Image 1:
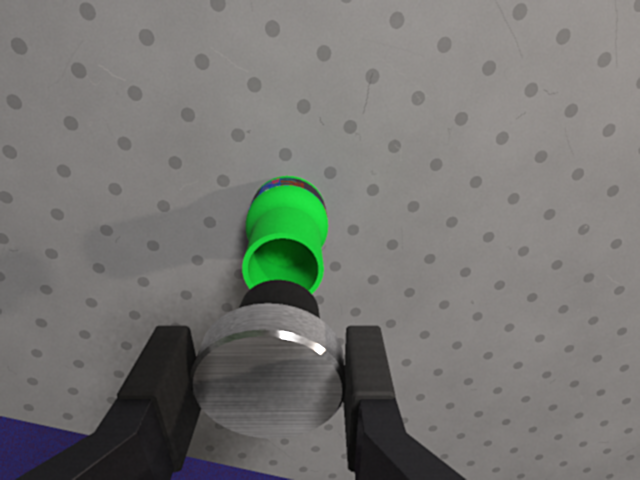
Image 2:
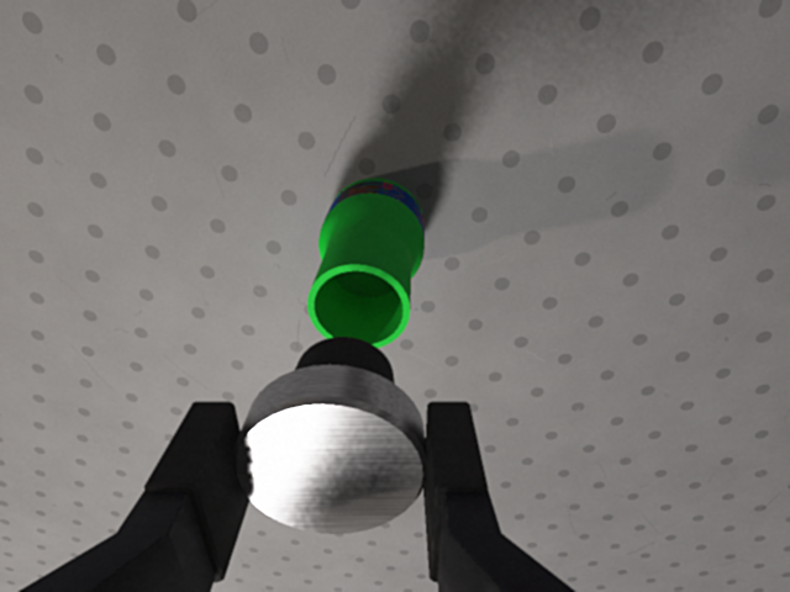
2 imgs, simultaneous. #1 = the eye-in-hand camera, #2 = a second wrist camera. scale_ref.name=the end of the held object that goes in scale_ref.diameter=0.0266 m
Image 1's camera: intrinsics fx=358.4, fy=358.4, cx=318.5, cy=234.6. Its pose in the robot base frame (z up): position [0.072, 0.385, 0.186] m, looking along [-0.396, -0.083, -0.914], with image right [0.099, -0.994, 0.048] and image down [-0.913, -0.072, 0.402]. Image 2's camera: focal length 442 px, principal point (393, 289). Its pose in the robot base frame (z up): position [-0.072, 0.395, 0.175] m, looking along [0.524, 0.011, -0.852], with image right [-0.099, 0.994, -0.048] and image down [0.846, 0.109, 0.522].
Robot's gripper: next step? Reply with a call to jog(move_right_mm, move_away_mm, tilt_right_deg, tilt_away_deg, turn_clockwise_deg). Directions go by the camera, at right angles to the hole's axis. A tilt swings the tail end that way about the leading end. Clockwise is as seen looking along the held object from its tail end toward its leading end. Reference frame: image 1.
jog(0.0, 1.1, 2, -4, 0)
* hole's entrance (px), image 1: (283, 270)
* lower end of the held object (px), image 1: (279, 311)
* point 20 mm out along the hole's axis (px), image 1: (280, 299)
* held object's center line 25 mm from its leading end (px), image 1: (270, 377)
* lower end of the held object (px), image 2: (345, 377)
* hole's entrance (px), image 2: (358, 309)
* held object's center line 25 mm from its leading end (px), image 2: (332, 458)
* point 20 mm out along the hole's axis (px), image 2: (349, 352)
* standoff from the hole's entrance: 28.3 mm
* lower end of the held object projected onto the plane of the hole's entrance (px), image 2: (358, 313)
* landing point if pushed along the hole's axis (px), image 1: (283, 267)
